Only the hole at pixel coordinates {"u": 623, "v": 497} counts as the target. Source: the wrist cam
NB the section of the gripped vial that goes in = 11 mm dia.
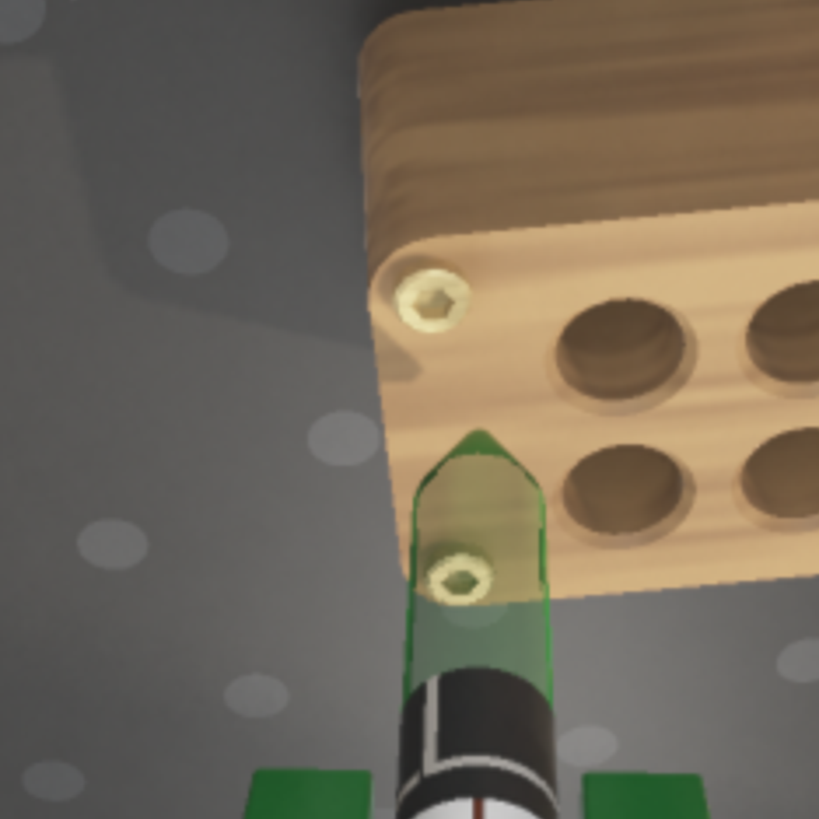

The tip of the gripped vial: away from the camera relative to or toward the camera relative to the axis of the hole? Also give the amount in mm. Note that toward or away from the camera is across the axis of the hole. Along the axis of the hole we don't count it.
Toward, 16.1 mm
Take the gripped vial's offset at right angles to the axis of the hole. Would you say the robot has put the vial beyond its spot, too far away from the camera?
No
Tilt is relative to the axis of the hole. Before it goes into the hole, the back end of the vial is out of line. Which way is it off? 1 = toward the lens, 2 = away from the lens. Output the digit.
1
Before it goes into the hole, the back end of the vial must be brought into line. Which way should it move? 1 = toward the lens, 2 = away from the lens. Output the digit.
2
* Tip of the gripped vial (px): (479, 442)
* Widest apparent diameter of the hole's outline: 124 px
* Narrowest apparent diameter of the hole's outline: 89 px
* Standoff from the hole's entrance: 7.4 mm
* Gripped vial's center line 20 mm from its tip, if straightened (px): (496, 607)
